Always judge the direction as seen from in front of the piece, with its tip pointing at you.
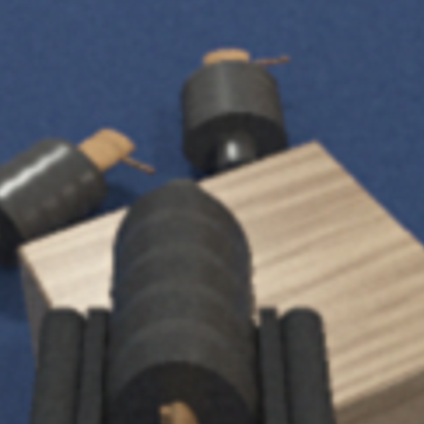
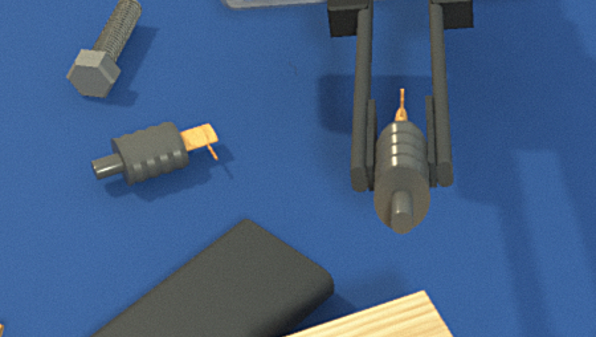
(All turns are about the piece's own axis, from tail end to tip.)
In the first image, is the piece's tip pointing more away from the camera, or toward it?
Away
